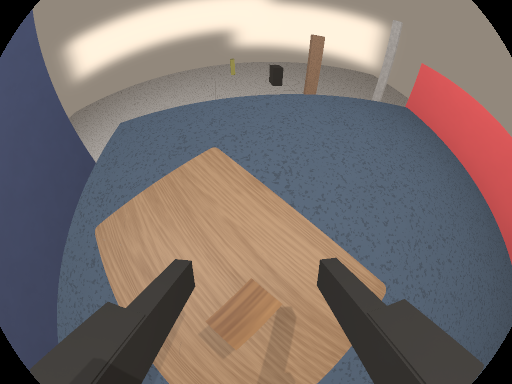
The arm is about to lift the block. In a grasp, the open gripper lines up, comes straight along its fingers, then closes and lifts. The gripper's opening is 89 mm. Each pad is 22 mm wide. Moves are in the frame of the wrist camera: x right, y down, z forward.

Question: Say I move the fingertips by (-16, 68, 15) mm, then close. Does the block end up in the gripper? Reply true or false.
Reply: false

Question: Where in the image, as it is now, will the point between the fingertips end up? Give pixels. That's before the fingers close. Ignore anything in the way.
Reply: (238, 330)

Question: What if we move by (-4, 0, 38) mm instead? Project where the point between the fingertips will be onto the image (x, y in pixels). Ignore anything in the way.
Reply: (251, 257)

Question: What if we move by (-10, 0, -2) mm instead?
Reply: (241, 276)

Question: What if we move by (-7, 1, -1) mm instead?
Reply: (246, 277)

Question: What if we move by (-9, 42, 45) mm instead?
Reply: (247, 292)
